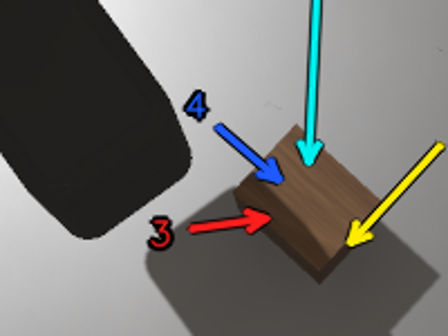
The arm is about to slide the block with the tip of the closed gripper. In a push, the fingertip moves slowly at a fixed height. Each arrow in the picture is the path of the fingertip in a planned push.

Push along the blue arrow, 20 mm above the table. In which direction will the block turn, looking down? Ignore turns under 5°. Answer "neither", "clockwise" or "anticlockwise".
neither
